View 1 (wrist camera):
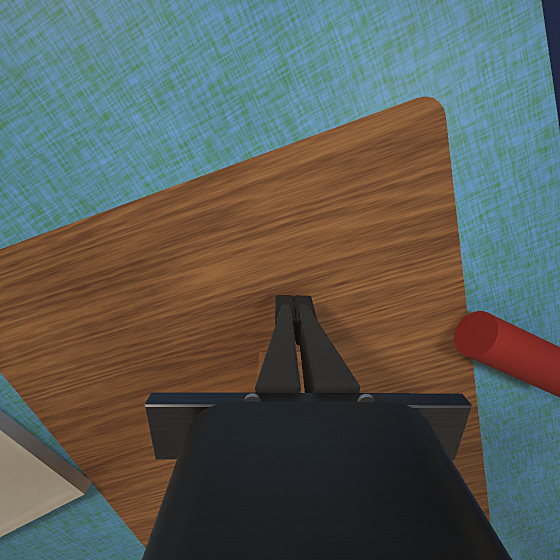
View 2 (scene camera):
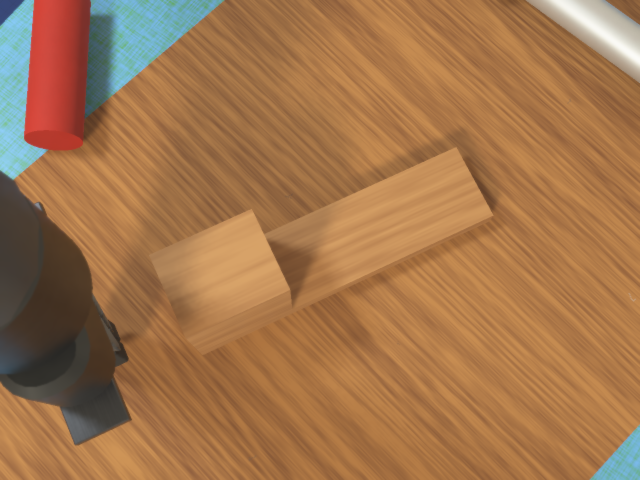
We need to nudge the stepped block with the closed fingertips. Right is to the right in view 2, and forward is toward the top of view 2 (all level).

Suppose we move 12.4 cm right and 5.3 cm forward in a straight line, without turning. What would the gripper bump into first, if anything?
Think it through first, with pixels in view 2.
Path of the gripper's tip: [107, 347] to [351, 247]
Height above the table: 1.2 cm to 1.2 cm
After 3.0 cm, a finger hits the stepped block at [158, 275].
Answer: The stepped block
